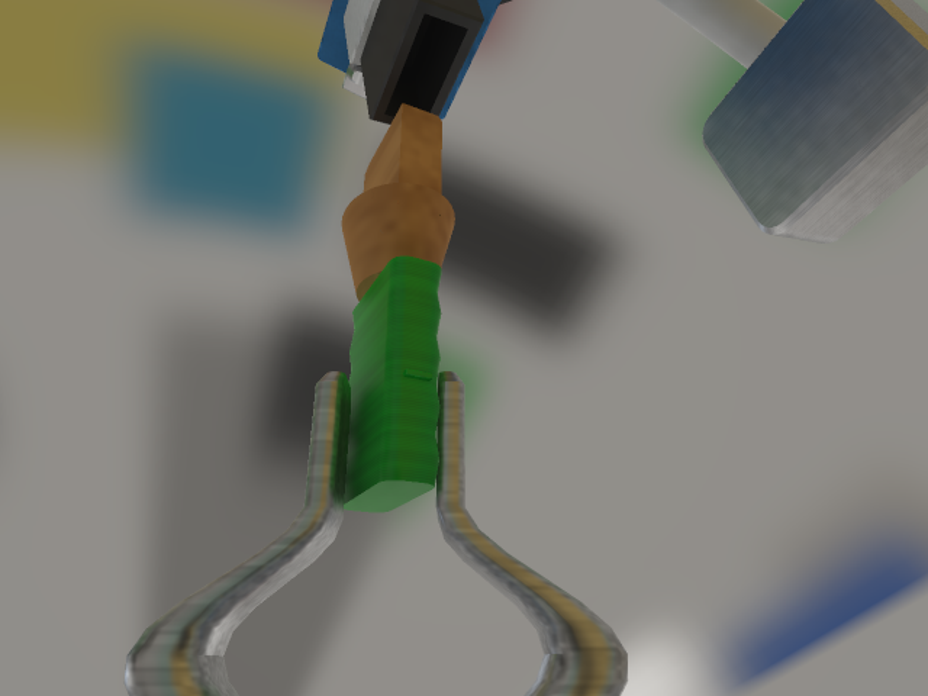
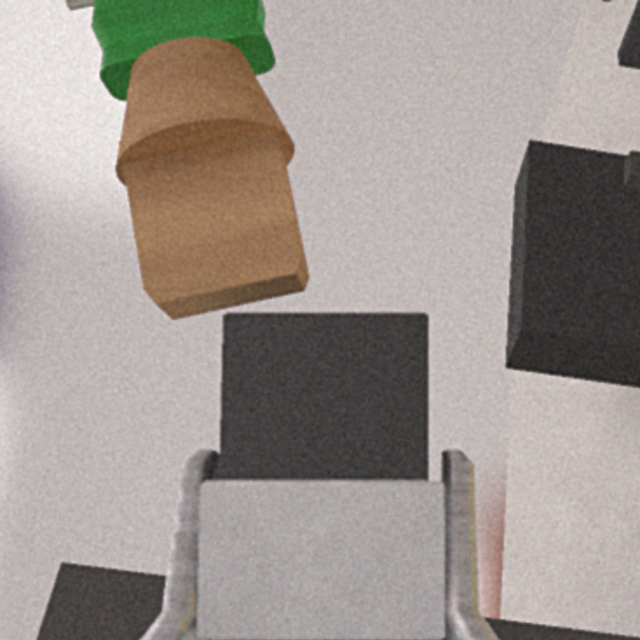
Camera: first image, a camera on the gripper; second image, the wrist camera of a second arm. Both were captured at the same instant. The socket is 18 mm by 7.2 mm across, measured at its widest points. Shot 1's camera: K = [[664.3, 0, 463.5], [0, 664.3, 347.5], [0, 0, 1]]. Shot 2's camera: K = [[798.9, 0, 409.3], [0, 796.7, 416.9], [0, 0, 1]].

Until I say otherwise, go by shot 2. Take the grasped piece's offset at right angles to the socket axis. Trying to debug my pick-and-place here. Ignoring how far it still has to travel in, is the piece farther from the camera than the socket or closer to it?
Farther
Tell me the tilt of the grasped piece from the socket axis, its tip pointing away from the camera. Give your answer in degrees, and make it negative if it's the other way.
-7
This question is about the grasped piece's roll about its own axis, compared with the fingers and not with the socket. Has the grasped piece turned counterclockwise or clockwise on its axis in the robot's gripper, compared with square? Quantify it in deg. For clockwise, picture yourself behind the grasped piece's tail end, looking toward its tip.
clockwise, 26°
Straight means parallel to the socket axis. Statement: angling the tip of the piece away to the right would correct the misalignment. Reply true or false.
false
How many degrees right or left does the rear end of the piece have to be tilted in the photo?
11° right.
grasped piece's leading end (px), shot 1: (401, 141)
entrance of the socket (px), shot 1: (424, 73)
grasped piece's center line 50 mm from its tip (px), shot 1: (388, 424)
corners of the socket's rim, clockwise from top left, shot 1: (424, 13), (468, 28), (424, 125), (384, 114)
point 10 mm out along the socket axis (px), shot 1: (433, 112)
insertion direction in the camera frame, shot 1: [-0.18, -0.81, 0.56]
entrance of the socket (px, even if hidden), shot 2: (330, 322)
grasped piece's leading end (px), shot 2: (232, 297)
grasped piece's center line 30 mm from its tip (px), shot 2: (188, 65)
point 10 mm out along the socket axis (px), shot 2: (331, 236)
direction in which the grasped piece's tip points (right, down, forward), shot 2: [0.22, 0.96, -0.18]
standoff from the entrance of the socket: 3 mm
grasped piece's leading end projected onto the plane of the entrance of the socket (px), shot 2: (232, 322)
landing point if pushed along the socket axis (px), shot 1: (399, 130)
